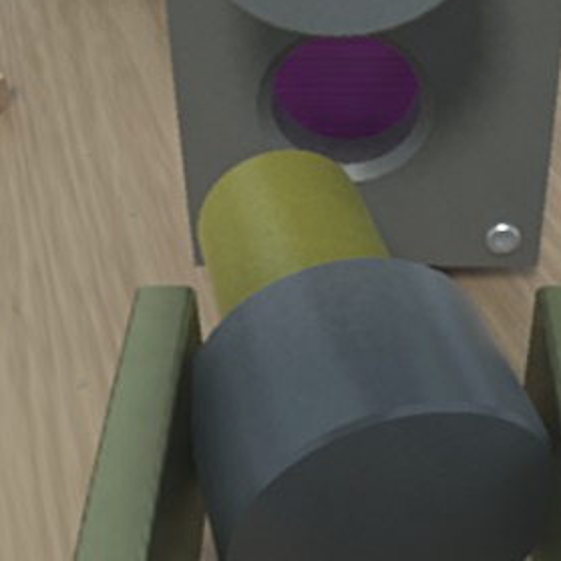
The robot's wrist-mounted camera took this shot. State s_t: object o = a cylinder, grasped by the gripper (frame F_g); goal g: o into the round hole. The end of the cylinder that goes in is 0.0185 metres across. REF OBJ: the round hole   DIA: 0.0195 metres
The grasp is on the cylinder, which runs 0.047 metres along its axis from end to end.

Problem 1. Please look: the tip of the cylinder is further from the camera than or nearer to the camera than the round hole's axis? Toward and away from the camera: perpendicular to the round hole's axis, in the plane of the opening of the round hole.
Further
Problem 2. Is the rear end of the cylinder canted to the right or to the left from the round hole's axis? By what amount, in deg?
Right, 15°
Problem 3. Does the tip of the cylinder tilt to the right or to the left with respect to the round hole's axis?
Left
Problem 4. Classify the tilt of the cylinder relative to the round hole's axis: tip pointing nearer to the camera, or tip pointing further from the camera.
Further
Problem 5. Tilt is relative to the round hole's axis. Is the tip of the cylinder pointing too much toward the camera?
No
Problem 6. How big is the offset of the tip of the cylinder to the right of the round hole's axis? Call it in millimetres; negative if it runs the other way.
-7.2
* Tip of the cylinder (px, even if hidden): (277, 213)
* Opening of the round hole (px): (345, 107)
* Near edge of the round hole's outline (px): (351, 39)
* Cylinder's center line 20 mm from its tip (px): (319, 326)
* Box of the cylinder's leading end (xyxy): [210, 155, 342, 268]
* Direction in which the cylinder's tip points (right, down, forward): [-0.27, -0.61, 0.74]
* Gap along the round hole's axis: 21.1 mm
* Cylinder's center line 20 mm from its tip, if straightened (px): (264, 331)
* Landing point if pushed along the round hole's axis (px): (288, 118)
